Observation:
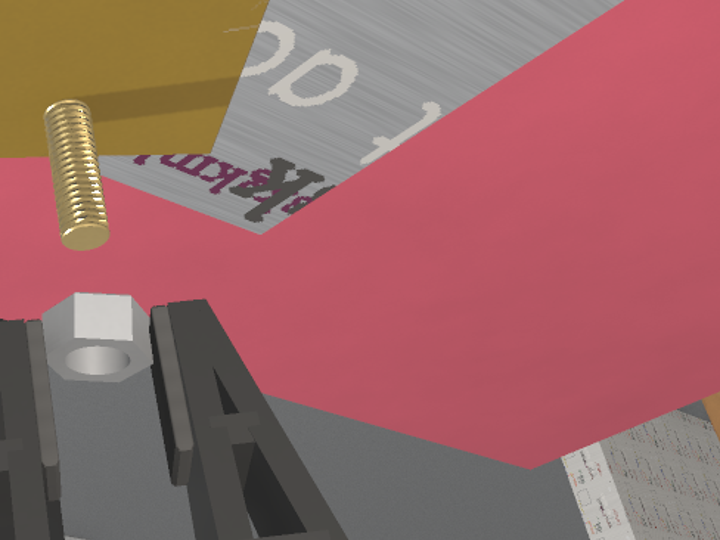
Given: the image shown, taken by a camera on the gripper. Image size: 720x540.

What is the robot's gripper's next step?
Tilt the held nut's tail end 7 deg to the right, pivoting on its leading end. Move the held nut 13.8 mm further from the camera. Then push it straight on.

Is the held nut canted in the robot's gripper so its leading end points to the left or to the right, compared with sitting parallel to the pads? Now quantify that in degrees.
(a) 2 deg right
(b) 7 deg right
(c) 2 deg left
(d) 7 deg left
b
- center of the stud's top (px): (85,238)
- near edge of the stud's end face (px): (83,225)
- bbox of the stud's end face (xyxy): [61, 225, 110, 251]
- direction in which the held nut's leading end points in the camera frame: [0.02, -0.83, 0.55]
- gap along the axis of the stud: 17.3 mm
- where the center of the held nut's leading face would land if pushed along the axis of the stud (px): (75,173)
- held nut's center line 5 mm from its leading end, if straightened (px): (103,359)
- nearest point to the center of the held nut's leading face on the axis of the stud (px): (105,372)
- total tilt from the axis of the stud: 7 deg
